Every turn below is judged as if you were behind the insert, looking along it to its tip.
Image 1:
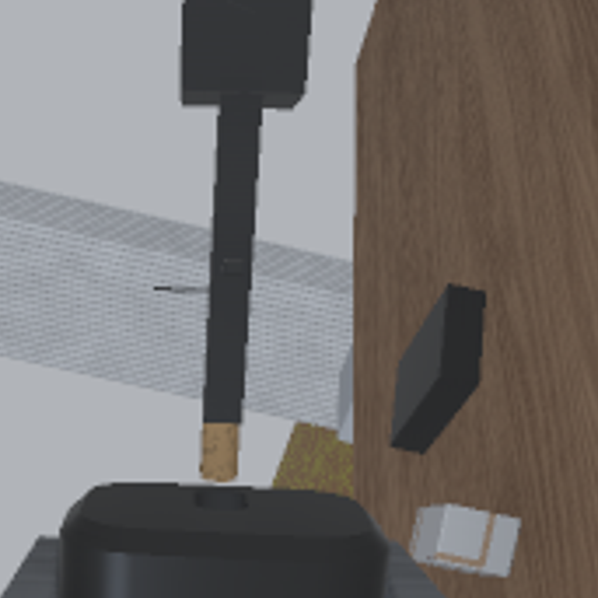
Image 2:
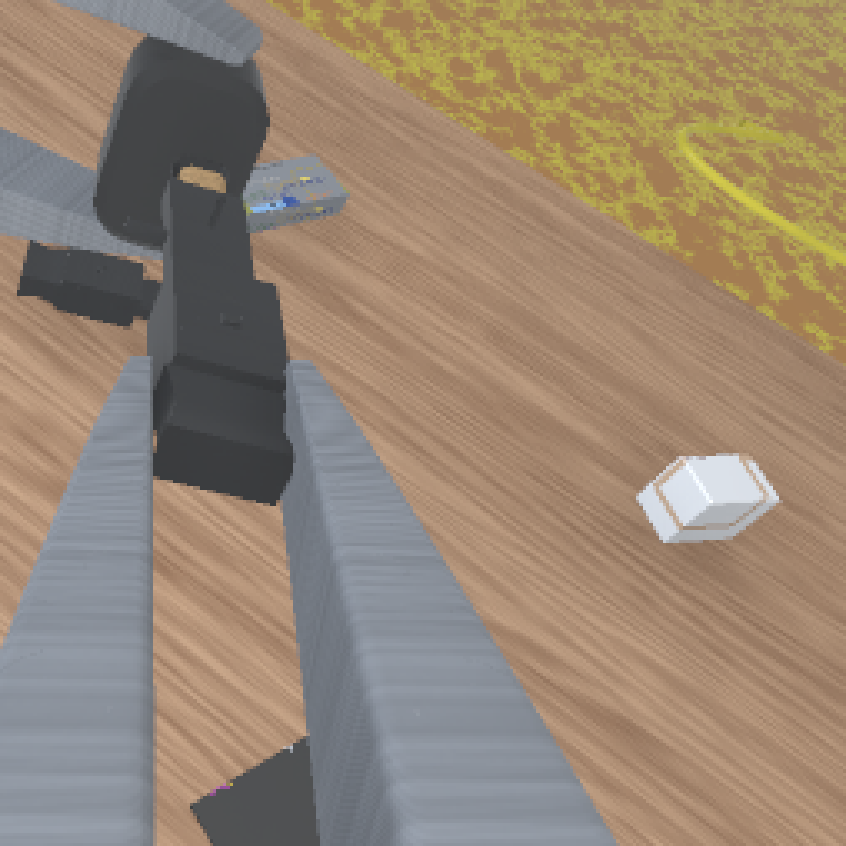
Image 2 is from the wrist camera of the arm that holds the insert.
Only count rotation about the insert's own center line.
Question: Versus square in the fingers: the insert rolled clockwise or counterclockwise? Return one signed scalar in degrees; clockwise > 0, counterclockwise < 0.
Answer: 16
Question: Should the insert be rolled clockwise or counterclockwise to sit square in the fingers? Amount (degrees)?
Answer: Counterclockwise, 16°
